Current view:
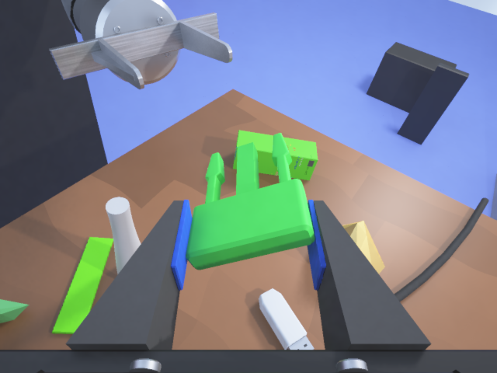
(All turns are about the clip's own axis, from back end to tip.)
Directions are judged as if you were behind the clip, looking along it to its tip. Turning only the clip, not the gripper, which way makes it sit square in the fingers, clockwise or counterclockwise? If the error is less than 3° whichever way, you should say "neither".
clockwise
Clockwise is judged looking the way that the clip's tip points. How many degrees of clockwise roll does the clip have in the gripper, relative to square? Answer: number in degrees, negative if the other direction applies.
-20
